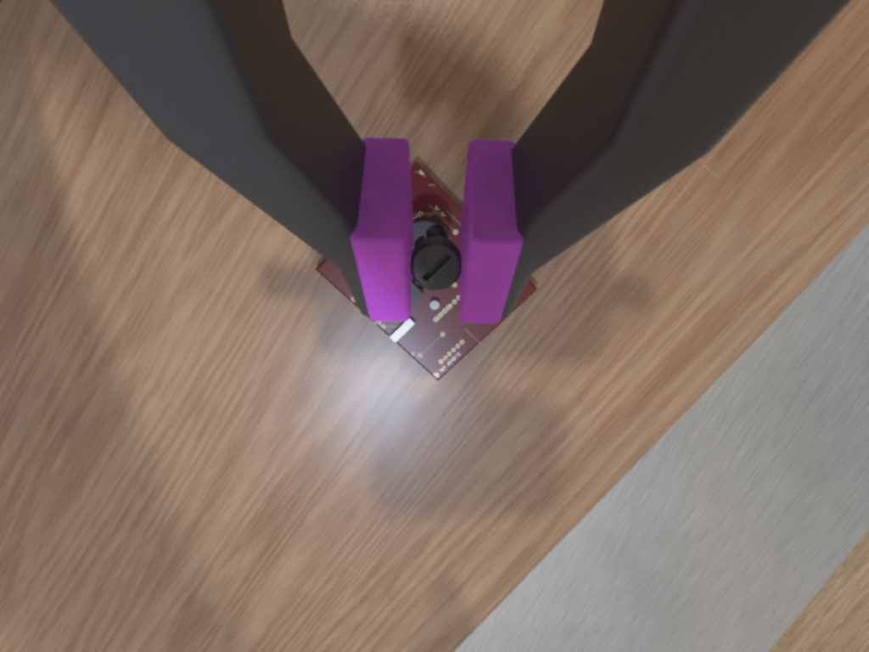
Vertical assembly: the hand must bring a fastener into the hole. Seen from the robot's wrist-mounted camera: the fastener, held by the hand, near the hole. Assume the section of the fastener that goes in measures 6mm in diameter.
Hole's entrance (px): (424, 246)
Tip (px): (436, 234)
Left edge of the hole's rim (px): (413, 246)
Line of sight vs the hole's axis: 9°
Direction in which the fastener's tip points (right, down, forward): [0.01, -0.48, 0.88]
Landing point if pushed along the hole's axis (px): (431, 219)
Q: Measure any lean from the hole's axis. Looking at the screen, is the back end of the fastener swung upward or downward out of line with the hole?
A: downward
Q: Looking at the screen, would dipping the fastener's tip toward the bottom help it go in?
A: Yes
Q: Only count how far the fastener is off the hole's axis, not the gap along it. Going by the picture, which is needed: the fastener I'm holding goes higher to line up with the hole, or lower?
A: lower
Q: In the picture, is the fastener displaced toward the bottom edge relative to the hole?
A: No
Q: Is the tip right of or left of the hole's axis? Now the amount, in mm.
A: Right, 3 mm
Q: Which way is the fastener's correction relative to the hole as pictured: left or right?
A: Left
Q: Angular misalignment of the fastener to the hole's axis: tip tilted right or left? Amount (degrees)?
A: Right, 3°
